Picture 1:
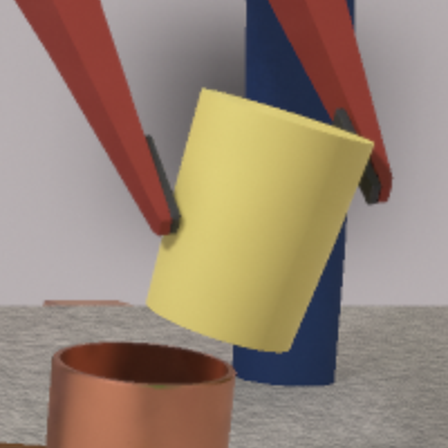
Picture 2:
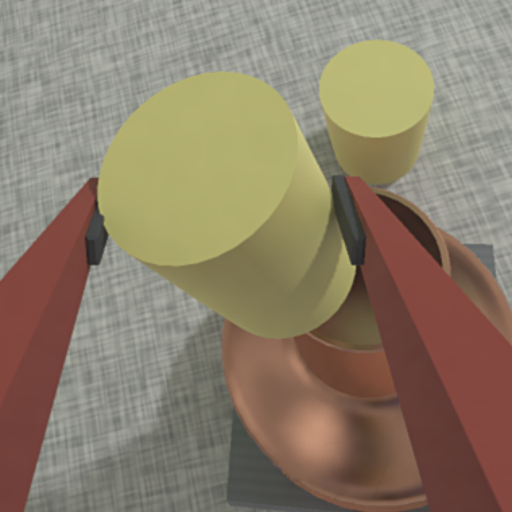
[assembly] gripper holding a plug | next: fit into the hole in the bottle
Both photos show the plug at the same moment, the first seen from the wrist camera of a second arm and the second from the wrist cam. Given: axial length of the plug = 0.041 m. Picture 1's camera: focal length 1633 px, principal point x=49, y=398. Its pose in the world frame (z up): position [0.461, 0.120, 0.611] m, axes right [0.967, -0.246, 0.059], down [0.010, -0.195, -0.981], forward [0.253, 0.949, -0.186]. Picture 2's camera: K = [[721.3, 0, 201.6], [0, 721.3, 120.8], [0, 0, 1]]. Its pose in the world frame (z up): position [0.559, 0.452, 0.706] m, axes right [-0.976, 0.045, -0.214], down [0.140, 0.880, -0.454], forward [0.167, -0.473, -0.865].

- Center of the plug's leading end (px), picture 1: x=217, y=324
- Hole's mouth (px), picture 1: x=143, y=362
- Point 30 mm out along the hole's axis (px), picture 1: x=157, y=204
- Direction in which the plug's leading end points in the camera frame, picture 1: [-0.29, 0.92, 0.25]
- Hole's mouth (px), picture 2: x=358, y=263
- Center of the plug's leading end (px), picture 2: x=282, y=264
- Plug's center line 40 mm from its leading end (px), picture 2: x=196, y=165
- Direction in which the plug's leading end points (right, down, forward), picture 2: [0.41, 0.53, 0.74]
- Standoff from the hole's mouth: 0.007 m
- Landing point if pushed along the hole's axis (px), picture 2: x=286, y=277
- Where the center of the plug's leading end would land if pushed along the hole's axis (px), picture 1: x=214, y=361
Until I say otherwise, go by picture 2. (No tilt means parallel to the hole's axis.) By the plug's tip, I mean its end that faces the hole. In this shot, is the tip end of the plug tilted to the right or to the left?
It's tilted to the right.
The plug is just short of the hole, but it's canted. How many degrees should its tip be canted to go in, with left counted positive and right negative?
+12°
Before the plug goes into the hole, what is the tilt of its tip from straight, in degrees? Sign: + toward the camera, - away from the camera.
+4°
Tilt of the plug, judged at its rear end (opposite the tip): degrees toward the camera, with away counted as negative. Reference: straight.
-4°
